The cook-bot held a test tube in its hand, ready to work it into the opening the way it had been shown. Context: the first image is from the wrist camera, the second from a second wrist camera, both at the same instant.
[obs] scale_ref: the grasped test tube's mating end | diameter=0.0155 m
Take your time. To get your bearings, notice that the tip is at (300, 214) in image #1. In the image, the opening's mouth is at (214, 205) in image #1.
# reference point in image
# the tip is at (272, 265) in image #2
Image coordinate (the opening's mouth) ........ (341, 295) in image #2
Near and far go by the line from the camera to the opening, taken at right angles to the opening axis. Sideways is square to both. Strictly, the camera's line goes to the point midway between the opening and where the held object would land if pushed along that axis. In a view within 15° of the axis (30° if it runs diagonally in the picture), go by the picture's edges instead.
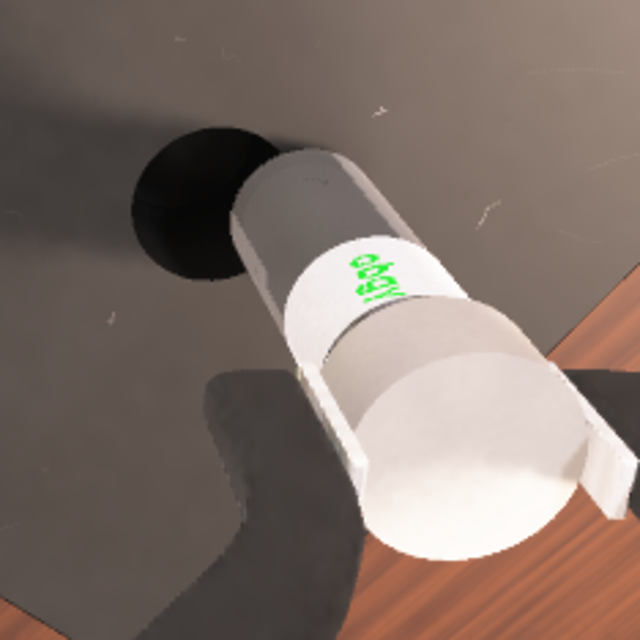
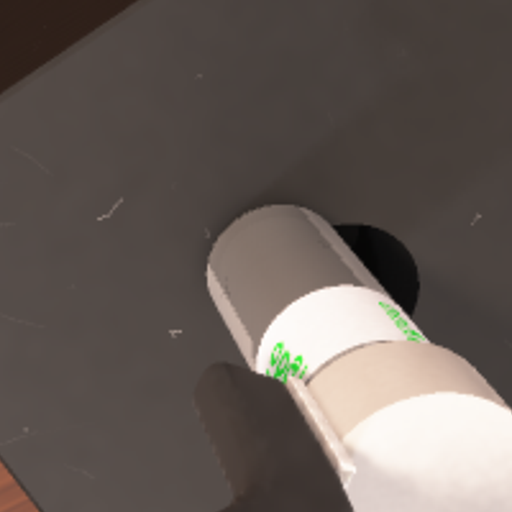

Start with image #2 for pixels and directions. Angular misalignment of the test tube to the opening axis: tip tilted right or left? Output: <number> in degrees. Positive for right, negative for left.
0.0
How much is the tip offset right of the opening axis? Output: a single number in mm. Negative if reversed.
-8.6
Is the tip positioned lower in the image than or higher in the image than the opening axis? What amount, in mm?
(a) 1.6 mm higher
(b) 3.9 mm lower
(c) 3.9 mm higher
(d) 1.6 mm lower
c
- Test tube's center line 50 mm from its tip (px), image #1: (461, 452)
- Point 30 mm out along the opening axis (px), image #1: (280, 327)
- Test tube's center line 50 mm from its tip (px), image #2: (423, 486)
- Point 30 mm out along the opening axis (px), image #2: (433, 415)
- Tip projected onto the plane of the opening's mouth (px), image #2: (272, 264)
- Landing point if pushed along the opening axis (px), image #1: (300, 213)
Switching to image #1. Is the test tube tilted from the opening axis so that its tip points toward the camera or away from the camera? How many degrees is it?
0.0°
